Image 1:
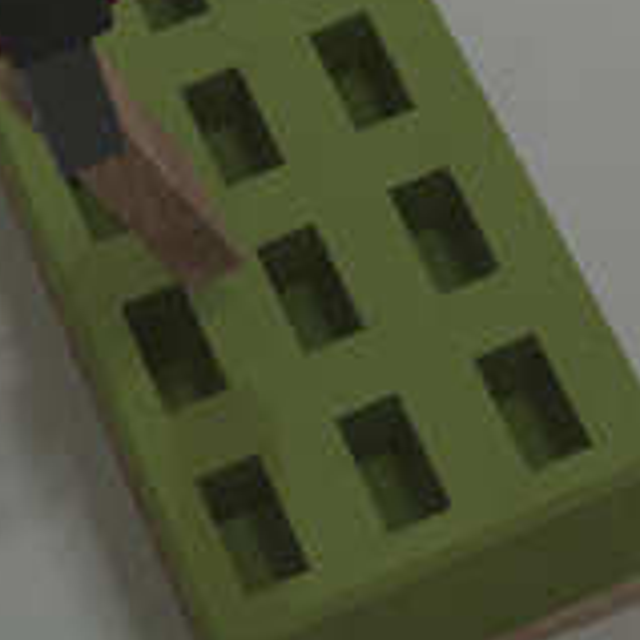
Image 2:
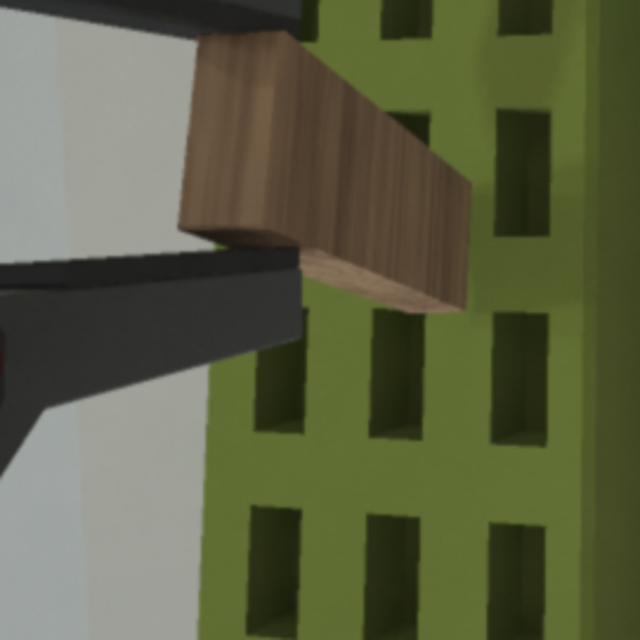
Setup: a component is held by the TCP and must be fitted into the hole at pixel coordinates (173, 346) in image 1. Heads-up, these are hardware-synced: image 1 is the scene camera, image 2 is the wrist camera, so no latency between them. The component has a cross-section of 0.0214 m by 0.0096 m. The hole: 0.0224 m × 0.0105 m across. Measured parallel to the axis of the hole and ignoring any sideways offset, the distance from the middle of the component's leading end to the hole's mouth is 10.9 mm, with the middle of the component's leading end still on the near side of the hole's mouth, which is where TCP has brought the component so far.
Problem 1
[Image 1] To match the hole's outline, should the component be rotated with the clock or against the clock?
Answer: with
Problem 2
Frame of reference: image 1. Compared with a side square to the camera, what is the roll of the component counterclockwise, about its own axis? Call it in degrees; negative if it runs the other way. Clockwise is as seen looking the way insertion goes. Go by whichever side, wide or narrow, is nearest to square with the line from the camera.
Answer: -13.9
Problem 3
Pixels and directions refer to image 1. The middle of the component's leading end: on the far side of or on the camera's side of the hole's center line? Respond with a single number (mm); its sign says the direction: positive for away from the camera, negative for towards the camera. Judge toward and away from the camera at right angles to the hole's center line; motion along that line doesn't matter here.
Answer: 13
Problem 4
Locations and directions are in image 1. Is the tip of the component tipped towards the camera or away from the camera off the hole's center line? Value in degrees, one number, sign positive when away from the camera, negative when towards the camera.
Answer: 11.6
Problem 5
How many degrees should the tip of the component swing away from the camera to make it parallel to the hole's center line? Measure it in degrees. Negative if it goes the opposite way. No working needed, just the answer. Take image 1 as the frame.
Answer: -11.6
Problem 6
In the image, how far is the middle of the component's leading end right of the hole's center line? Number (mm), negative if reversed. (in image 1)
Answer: 9
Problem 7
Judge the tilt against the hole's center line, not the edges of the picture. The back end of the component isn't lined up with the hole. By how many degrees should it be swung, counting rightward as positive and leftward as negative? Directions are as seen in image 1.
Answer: +10.4°
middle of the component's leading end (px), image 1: [190, 223]
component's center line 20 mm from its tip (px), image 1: [151, 182]
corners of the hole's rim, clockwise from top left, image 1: [119, 305], [180, 279], [229, 388], [167, 415]
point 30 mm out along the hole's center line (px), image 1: [135, 241]
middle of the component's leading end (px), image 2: [441, 247]
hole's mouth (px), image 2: [522, 172]
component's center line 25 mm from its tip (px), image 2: [398, 222]
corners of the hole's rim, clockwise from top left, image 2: [496, 108], [551, 107], [550, 237], [493, 236]
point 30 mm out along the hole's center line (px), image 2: [444, 169]
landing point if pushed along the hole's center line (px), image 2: [470, 245]
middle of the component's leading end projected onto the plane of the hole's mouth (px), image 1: [203, 261]
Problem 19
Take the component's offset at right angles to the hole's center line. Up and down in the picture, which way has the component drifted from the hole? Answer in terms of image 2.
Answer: Down
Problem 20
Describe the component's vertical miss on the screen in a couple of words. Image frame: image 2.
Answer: Too far down
